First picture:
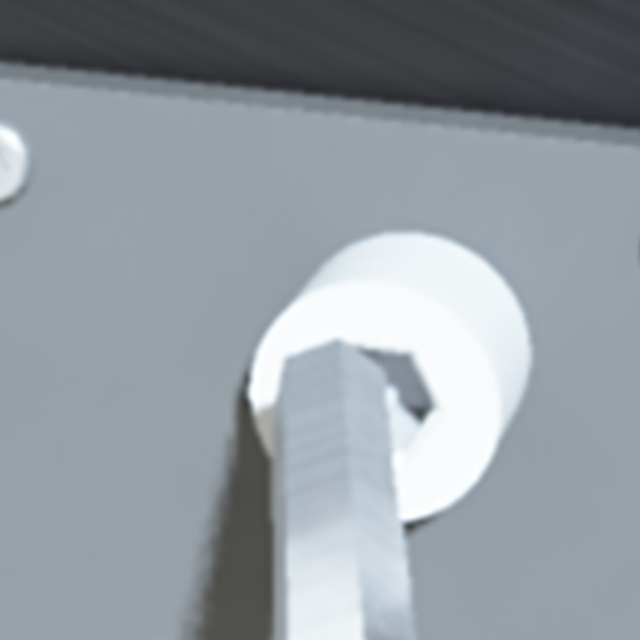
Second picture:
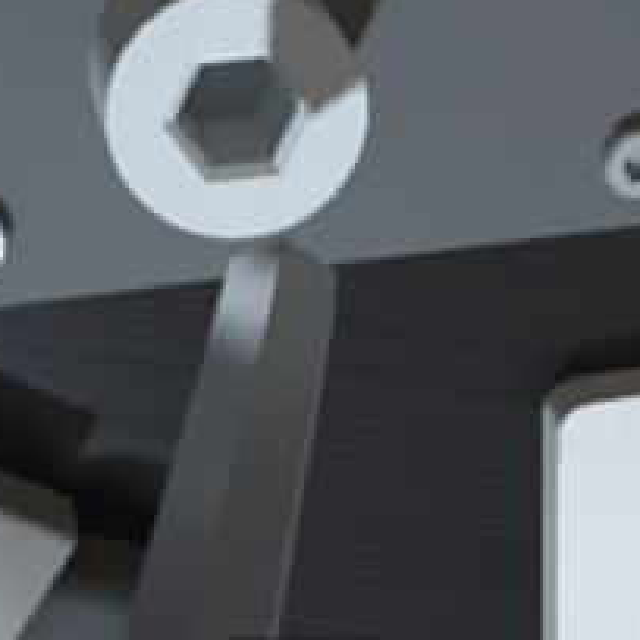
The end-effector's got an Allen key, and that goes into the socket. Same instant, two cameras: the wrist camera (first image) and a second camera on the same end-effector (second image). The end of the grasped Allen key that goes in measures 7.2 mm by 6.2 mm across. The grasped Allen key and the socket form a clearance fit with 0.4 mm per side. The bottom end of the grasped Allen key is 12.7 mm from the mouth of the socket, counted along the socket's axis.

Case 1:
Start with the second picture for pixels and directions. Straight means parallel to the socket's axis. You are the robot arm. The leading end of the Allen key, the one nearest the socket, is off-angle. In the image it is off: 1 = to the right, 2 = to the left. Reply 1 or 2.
1

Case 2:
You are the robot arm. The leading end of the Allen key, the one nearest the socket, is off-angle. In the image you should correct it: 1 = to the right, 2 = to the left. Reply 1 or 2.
2

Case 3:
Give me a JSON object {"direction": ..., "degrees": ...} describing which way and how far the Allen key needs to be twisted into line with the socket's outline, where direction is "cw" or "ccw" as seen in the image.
{"direction": "cw", "degrees": 22.7}

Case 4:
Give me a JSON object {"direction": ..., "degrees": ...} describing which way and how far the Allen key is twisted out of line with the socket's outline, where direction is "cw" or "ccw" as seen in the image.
{"direction": "ccw", "degrees": 22.7}

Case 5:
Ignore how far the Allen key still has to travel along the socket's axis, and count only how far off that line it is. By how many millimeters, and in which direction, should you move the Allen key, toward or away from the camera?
5.8 mm toward the camera
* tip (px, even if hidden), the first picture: [327, 388]
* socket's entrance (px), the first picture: [373, 404]
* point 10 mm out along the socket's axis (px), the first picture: [333, 464]
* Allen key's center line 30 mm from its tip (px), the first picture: [342, 615]
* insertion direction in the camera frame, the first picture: [0.36, -0.52, 0.78]
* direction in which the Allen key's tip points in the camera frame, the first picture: [0.08, -0.54, 0.84]
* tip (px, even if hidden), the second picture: [283, 289]
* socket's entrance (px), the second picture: [239, 116]
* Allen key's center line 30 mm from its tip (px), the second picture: [216, 581]
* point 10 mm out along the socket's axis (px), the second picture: [267, 177]
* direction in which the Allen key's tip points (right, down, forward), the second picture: [0.00, -0.56, 0.83]
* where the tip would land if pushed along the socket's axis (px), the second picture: [247, 205]
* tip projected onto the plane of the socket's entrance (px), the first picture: [380, 316]

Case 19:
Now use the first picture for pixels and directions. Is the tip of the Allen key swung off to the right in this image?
No.

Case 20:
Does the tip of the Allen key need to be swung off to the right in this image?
Yes.
